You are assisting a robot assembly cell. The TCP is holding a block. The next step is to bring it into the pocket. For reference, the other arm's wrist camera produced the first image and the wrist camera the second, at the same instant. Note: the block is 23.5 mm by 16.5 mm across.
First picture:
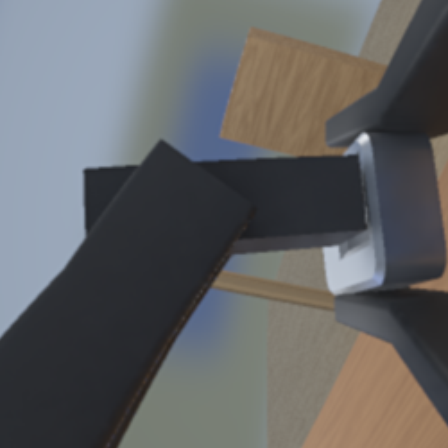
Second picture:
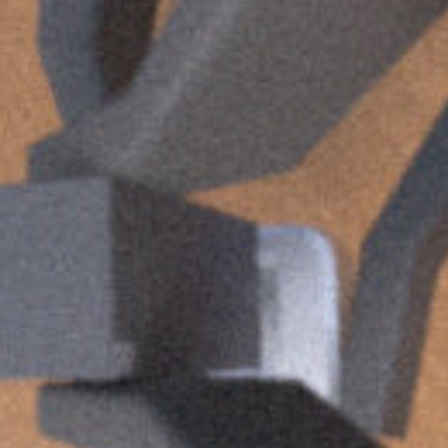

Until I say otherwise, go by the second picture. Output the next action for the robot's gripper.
Tilt the block's rear end 2 degrees down in the image, pivoting on its tip. Shift the block 7 mm down in the image. Then guide it straight in.

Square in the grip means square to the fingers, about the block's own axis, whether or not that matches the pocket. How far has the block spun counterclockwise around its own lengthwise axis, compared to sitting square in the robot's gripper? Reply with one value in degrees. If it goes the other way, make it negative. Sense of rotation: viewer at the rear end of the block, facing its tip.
0
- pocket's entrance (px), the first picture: (348, 209)
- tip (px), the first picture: (348, 203)
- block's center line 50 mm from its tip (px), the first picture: (125, 218)
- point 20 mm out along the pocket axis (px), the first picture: (266, 214)
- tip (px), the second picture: (212, 298)
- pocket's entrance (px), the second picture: (218, 340)
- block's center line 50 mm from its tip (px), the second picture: (75, 282)
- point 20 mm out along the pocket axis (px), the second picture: (173, 344)
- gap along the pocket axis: 2 mm
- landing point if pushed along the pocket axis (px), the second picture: (216, 298)
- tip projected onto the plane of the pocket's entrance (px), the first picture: (356, 202)

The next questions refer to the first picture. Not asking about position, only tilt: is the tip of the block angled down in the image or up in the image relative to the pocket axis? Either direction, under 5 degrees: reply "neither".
neither

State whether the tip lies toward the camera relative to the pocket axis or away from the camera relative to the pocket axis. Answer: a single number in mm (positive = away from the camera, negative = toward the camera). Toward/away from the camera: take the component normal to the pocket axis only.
-7
